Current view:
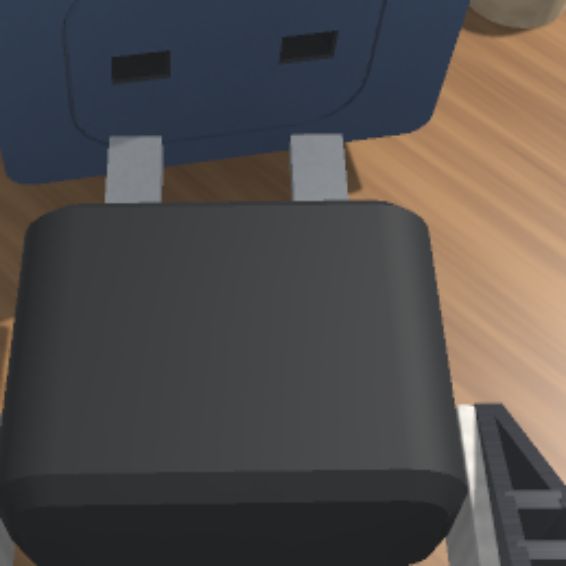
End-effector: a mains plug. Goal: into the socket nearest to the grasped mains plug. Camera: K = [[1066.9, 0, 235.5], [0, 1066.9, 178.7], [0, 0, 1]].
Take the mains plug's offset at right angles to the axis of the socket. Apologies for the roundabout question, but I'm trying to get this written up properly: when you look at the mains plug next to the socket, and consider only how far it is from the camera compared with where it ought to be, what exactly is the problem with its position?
It's too far from the camera
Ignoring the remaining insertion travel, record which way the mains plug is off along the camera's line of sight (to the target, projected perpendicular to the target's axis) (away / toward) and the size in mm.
Away, 1 mm
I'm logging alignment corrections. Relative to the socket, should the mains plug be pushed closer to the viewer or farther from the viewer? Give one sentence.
It should be pushed closer to the viewer.
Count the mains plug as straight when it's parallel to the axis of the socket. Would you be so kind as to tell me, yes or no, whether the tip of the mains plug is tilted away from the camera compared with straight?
Yes
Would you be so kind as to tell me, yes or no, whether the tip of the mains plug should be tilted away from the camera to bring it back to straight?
No
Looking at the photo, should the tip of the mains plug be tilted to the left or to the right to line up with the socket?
To the left.
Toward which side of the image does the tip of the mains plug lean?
Right
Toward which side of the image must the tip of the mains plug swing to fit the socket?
Left
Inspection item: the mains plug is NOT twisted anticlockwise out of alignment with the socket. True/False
False
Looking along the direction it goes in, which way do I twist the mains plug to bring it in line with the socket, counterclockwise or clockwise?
Twist it 3° clockwise.
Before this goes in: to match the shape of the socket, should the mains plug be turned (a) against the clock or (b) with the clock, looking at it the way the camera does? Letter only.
b
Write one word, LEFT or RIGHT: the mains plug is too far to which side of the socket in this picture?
LEFT
